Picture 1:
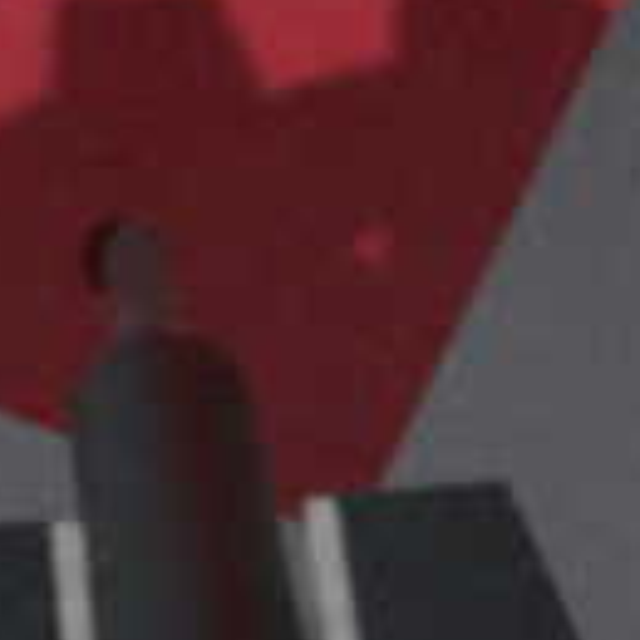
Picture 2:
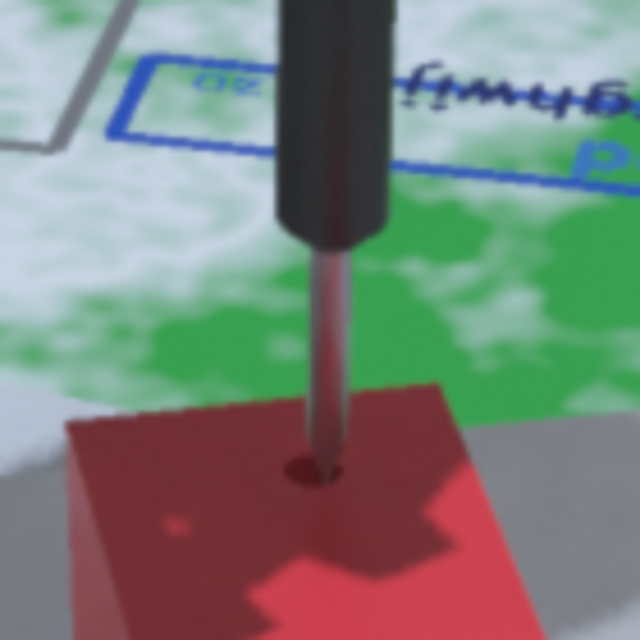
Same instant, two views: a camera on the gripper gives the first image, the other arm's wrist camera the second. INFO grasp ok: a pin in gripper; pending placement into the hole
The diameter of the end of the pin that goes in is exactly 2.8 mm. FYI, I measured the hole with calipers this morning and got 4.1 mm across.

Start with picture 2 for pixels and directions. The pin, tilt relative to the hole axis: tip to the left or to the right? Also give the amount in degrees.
Left, 1 degree

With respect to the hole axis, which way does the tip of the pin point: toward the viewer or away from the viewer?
Away

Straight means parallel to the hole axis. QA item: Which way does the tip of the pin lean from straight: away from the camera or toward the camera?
The tip leans 4° away from the camera.

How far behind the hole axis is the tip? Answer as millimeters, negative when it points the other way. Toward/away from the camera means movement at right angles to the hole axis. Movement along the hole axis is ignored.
-1.9

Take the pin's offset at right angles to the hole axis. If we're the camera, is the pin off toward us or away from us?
toward us
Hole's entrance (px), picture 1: [123, 259]
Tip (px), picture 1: [130, 220]
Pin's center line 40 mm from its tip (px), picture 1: [196, 632]
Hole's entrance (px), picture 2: [312, 470]
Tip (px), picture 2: [326, 483]
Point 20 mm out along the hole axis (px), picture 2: [313, 210]
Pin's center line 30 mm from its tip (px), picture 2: [334, 101]
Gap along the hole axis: 0.2 mm
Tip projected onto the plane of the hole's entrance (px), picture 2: [326, 485]
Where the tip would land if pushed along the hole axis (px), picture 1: [129, 218]
